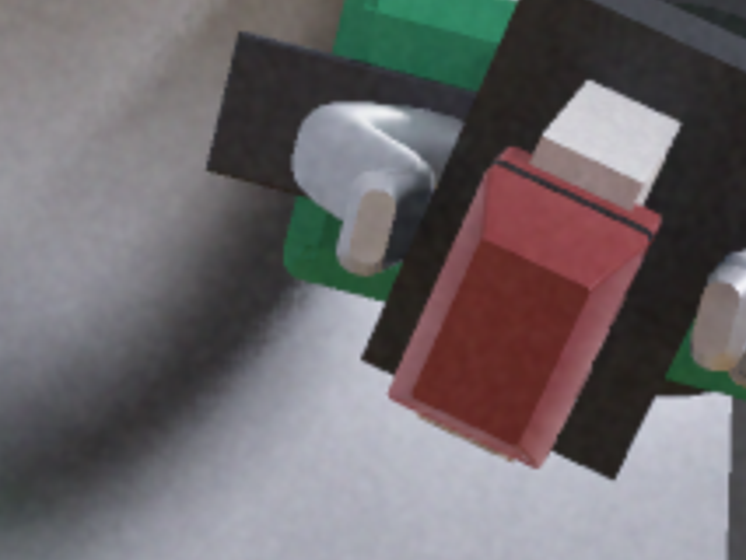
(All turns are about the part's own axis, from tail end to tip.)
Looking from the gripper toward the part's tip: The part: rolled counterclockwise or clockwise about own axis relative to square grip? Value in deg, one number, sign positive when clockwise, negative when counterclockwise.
-11

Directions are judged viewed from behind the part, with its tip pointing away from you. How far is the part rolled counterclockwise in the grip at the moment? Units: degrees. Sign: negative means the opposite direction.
11

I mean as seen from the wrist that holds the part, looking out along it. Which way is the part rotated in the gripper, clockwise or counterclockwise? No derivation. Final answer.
Counterclockwise

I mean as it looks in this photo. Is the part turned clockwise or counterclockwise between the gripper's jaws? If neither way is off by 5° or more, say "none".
Clockwise

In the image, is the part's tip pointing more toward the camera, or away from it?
Toward
